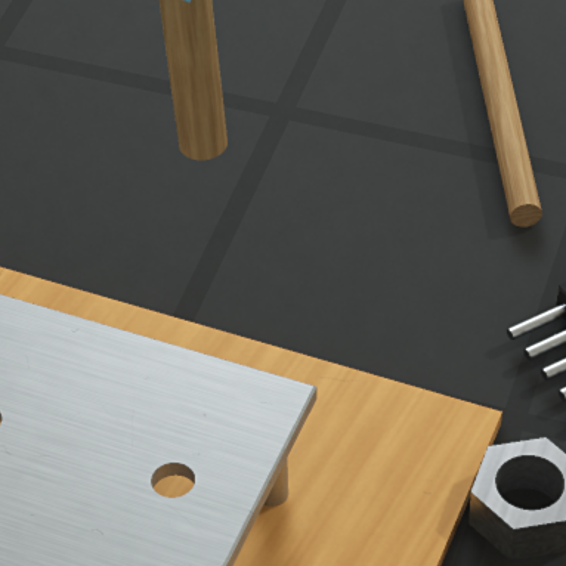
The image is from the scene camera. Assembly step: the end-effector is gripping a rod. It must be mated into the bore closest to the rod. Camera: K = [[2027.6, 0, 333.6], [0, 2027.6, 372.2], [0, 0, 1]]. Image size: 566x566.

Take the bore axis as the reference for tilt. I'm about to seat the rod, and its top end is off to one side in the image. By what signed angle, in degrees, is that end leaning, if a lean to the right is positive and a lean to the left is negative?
-2.2°
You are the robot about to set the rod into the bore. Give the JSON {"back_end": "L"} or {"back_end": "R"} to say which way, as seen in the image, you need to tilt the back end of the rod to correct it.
{"back_end": "R"}
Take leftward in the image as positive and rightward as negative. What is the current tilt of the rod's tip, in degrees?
-2.2°
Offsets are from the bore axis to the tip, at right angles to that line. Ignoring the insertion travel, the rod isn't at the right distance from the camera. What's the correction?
Move it farther from the camera.
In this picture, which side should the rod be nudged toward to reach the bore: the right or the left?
It should be nudged toward the left.
